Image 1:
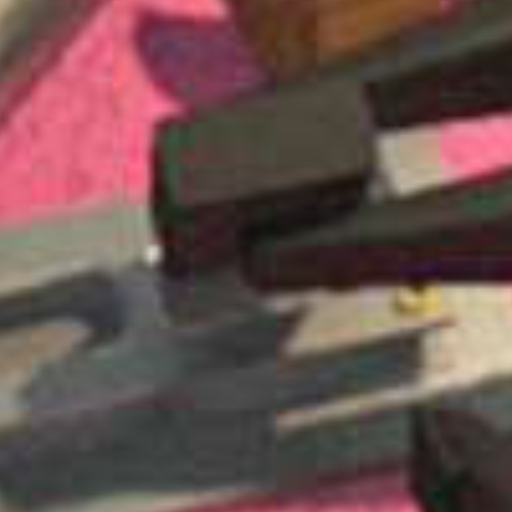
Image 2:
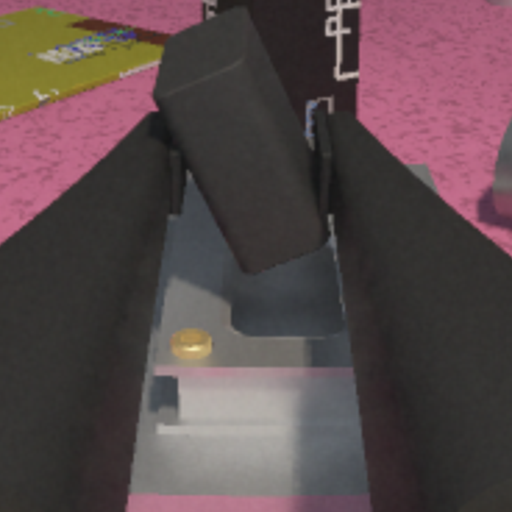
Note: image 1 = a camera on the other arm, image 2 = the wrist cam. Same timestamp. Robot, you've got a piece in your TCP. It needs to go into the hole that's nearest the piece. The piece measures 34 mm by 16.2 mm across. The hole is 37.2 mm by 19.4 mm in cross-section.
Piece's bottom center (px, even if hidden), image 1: (250, 223)
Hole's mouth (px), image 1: (260, 267)
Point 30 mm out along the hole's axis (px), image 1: (248, 144)
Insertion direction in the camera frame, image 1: [0.11, 0.71, 0.70]
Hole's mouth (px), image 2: (285, 279)
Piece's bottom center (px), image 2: (283, 216)
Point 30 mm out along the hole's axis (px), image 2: (288, 124)
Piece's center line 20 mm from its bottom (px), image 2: (237, 121)
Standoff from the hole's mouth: 12.2 mm
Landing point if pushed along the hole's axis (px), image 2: (282, 276)
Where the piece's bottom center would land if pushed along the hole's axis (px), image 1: (254, 270)
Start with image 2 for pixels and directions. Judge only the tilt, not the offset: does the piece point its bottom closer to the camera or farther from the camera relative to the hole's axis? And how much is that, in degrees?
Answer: 3° farther
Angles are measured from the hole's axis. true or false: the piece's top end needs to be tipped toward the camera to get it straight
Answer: false
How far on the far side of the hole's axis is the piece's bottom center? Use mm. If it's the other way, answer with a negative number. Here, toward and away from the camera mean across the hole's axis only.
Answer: +1.1
